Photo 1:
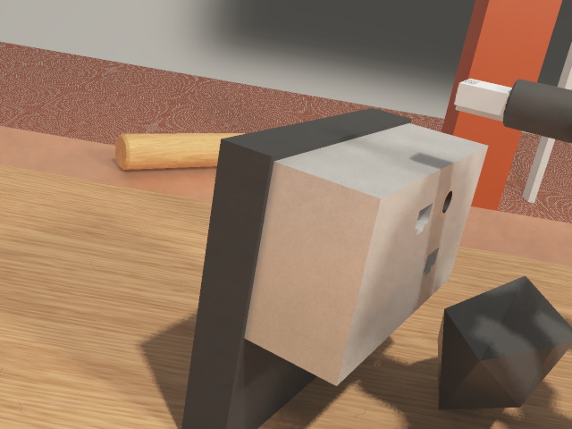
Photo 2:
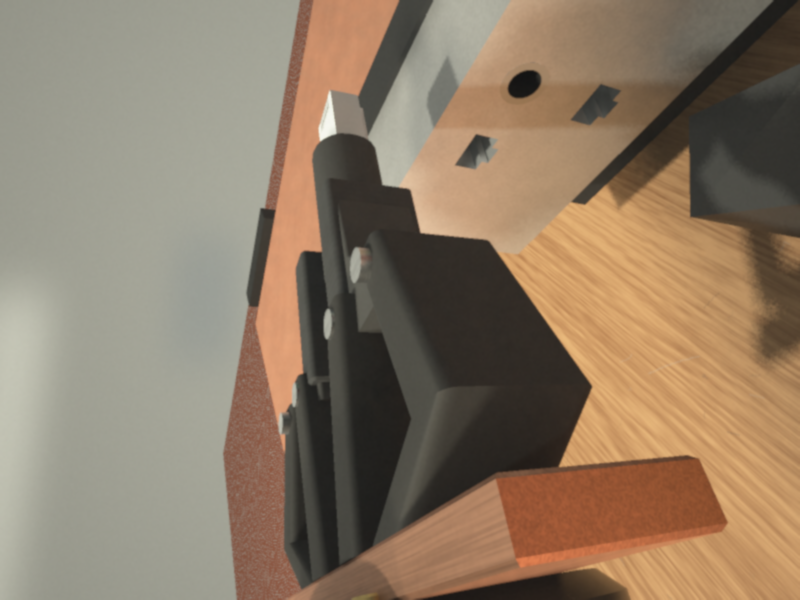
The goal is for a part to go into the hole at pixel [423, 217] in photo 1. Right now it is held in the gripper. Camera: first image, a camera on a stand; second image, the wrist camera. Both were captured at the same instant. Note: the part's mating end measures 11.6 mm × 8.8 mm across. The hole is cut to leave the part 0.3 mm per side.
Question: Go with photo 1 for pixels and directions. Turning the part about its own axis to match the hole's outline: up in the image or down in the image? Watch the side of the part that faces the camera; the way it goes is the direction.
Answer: Up

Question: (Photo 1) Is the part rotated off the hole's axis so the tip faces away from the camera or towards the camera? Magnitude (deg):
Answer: Towards, 2.0 degrees

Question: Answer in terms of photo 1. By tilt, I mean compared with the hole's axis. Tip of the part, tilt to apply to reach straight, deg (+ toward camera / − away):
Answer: -2.0°

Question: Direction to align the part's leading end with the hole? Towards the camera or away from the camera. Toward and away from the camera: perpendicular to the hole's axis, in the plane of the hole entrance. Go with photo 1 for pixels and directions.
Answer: Away

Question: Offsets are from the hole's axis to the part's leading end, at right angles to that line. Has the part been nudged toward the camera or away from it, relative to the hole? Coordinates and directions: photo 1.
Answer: Toward it
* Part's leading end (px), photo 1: (461, 91)
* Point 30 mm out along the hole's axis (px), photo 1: (515, 249)
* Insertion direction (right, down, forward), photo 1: [-0.83, -0.32, 0.46]
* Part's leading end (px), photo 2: (337, 111)
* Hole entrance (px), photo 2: (475, 152)
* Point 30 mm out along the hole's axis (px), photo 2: (502, 240)
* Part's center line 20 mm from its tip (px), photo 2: (346, 171)
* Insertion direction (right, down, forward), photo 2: [-0.16, -0.86, 0.49]
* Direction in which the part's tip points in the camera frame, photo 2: [-0.17, -0.84, 0.52]
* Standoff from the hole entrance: 0.4 mm
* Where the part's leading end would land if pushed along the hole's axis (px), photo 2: (337, 110)
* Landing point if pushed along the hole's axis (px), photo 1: (460, 90)

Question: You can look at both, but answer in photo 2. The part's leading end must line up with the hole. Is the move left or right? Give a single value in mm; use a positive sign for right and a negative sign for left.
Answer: 32.3

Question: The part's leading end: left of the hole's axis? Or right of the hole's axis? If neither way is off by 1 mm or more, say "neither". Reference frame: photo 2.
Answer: Left
